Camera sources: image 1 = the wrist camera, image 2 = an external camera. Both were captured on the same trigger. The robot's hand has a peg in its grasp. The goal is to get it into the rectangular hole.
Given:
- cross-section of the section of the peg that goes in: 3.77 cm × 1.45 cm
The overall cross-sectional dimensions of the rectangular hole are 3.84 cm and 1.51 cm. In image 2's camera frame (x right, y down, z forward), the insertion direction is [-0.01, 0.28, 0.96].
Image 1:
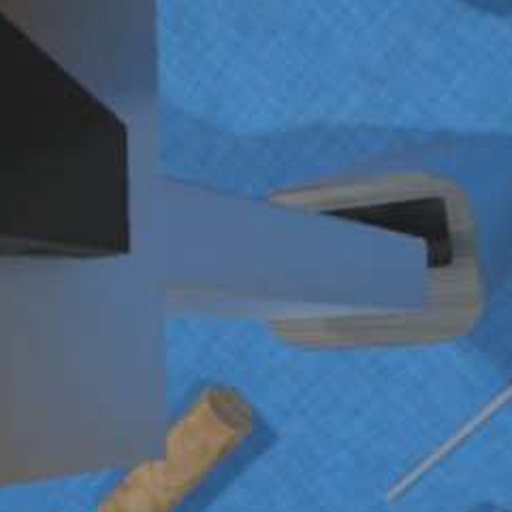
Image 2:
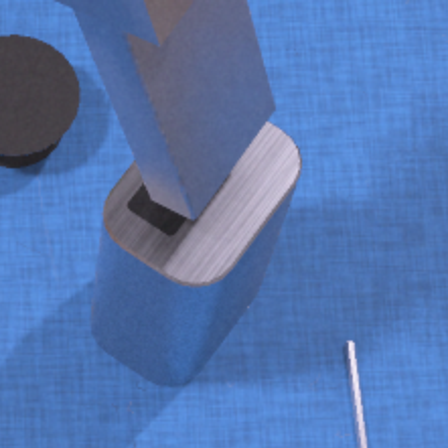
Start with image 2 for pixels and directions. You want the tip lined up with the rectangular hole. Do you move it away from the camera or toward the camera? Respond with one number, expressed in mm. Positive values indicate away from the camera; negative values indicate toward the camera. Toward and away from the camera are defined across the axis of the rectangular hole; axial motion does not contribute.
2.3
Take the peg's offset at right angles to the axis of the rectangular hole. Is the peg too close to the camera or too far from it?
Too close
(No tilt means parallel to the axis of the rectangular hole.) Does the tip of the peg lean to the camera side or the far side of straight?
It leans to the camera side, by 3°.
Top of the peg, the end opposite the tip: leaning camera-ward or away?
Away
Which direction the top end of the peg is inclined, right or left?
It is inclined to the left.
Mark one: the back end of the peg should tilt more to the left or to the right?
right
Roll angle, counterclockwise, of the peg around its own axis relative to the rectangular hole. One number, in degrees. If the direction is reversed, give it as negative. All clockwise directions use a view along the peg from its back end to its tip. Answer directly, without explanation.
0
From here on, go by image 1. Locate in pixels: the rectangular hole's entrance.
(362,240)
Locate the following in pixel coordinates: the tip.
(342,281)
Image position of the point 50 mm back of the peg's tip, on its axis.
(201,264)
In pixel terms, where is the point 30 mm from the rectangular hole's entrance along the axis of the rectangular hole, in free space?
(309,272)
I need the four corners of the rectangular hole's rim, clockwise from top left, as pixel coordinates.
(278,216), (444,195), (453,265), (290,280)
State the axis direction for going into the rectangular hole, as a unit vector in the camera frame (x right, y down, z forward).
[0.47, -0.29, 0.83]
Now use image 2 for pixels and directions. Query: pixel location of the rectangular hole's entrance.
(189,168)
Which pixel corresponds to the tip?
(214,154)
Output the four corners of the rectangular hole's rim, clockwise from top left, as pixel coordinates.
(206,101), (253,131), (171,238), (124,206)
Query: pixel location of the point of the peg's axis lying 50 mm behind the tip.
(173,34)
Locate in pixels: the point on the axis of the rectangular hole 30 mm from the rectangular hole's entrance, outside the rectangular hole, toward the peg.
(201,113)
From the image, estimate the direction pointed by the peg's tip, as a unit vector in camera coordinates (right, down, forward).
[0.28, 0.38, 0.88]
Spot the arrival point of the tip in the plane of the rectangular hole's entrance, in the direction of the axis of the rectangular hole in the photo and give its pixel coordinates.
(207,180)
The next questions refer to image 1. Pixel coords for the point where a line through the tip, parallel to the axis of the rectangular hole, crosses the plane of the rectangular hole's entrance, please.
(366,265)
